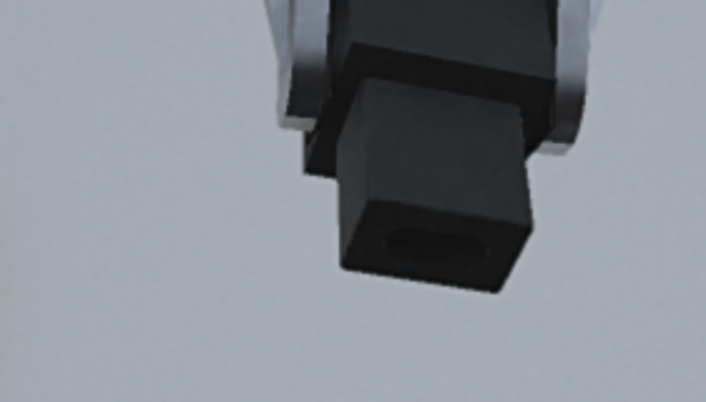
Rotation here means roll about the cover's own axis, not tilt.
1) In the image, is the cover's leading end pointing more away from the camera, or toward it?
toward
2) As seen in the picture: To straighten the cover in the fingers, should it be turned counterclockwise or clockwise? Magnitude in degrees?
counterclockwise, 6°
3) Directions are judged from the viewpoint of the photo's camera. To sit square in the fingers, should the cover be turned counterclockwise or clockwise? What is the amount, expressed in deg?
counterclockwise, 6°
